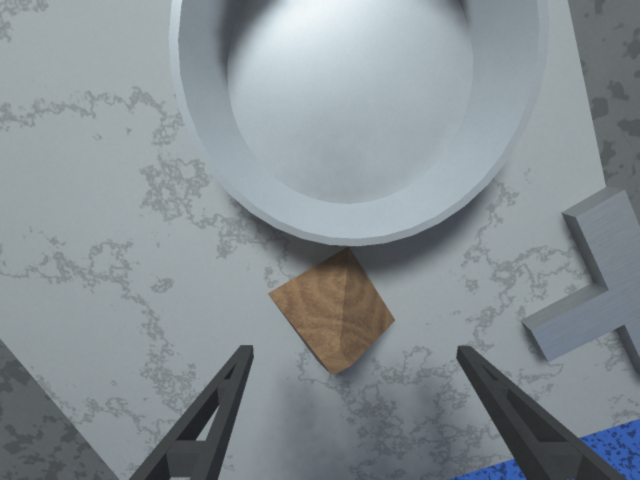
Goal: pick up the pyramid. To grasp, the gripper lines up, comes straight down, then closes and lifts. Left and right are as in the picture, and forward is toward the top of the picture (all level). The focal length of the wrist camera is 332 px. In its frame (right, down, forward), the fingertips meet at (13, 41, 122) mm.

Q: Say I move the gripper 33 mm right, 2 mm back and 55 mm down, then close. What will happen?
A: A finger hits the pyramid on the way in.
